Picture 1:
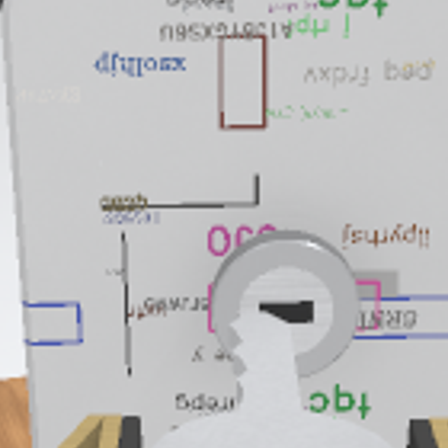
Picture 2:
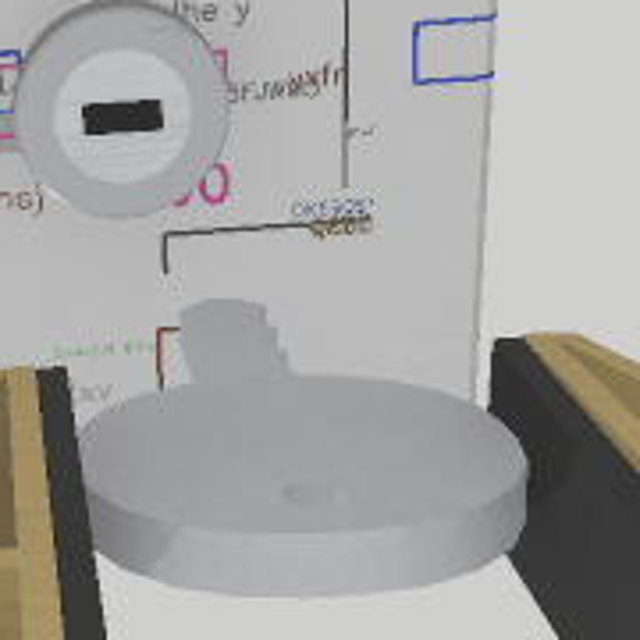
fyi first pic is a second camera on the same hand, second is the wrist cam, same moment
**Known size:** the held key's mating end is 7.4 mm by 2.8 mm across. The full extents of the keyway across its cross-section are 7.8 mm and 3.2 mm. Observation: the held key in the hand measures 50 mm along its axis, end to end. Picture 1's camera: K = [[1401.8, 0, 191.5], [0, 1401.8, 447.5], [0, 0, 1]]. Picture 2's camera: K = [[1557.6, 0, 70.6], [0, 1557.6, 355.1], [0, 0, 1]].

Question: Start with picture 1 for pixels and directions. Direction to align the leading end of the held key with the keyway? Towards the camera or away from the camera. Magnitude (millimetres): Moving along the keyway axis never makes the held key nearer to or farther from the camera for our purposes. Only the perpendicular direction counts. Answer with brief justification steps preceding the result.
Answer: Picture 1: tip at [256, 322], keyway at [286, 312]
Picture 2: tip at [219, 314], keyway at [122, 117]
Let g be the gap along the axis, d the offset away from picture 1's camera, and s the offset to the right in picture 1
s ≈ -4.0 mm
In picture 1 it looks 0.5 mm out along the axis: 0.35 g + 0.93 d + 0.03 s = 0.5
In picture 2 it looks 17.8 mm out along the axis: 0.29 g - 0.96 d - 0.02 s = 17.8
Solving: g = 28.2 mm, d = -9.9 mm
=> away, 9.9 mm
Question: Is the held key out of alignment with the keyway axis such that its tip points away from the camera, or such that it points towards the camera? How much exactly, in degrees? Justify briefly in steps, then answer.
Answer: If it were straight, the held key would be seen about 21° from end-on
It's seen about 29° from end-on
Its back end leans 29 - 21 = 8° away from the camera, so its tip points towards the camera
=> towards, 8°
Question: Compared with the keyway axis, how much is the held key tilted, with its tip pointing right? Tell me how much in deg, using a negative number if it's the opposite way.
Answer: 1
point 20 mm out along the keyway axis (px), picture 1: [297, 366]
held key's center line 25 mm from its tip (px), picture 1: [268, 436]
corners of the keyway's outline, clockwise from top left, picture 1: [258, 302], [313, 301], [313, 322], [258, 323]
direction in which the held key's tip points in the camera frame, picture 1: [-0.01, -0.56, 0.83]
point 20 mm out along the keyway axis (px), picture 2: [139, 183]
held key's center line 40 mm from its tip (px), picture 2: [304, 496]
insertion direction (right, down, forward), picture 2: [-0.04, -0.42, 0.91]
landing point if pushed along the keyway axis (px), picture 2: [183, 202]
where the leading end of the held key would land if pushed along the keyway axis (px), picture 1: [246, 250]
